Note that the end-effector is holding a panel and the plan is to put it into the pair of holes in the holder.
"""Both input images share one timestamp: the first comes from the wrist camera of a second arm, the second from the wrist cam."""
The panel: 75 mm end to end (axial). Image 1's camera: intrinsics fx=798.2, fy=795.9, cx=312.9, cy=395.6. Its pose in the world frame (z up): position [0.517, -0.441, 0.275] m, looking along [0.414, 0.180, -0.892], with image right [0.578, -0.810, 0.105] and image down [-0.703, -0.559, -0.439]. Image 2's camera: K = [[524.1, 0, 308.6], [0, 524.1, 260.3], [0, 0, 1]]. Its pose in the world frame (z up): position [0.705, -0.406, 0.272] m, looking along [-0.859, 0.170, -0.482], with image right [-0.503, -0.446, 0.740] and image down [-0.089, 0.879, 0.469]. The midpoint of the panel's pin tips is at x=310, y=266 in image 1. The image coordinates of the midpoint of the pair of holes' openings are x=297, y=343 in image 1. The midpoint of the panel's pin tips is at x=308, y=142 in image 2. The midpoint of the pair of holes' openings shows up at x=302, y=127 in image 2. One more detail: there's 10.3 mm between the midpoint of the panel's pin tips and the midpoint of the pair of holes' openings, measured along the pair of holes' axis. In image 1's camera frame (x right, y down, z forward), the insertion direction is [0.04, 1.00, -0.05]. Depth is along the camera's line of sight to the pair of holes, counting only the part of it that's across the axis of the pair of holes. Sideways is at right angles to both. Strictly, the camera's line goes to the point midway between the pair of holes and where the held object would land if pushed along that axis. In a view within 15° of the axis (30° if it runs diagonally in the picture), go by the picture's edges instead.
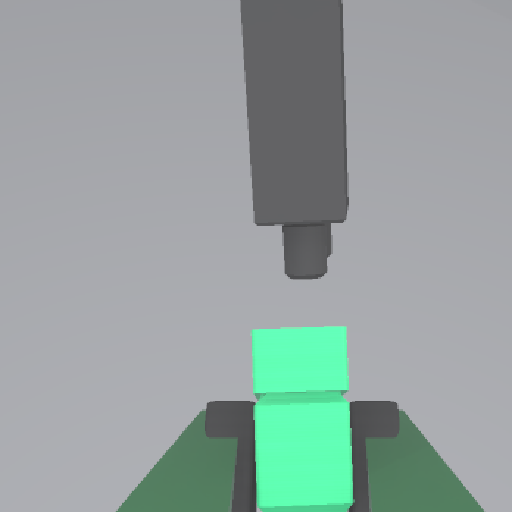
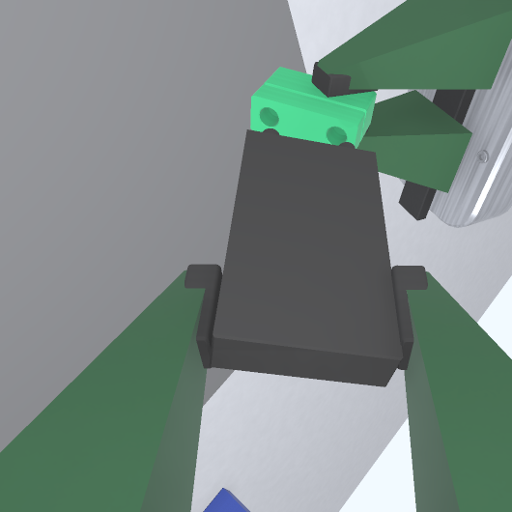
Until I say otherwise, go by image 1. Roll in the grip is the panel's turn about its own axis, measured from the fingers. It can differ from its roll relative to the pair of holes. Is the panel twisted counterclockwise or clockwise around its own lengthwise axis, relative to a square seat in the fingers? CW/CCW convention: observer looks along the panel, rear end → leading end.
clockwise
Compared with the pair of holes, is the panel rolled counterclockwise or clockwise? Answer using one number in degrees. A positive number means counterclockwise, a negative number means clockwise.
-6
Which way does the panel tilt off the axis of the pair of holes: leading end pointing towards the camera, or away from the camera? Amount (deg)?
away, 19°
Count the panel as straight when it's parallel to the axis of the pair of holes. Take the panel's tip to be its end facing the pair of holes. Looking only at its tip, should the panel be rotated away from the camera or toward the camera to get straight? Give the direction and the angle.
Toward the camera, 19°
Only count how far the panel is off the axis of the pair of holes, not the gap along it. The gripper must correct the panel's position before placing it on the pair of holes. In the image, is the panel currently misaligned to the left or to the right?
To the right
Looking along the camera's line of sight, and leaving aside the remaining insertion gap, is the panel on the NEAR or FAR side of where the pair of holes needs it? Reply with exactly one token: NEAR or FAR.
NEAR
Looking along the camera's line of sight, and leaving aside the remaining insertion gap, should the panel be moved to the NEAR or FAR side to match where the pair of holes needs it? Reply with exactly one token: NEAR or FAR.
FAR
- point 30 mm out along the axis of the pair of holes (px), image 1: x=289, y=145
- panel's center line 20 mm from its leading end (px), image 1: x=304, y=117
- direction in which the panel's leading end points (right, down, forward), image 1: [0.04, 0.96, 0.28]
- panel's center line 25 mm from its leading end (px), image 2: x=307, y=196
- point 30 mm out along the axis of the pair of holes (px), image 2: x=263, y=179
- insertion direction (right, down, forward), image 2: [0.33, -0.65, 0.69]
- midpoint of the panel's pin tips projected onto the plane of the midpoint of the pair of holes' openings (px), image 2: x=320, y=125
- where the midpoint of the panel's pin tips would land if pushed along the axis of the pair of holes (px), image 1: x=313, y=338
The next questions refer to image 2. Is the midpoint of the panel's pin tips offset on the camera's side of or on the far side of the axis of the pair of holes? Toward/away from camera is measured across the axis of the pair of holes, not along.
camera's side
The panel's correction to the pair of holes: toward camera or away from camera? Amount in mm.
Away from camera, 4.4 mm.
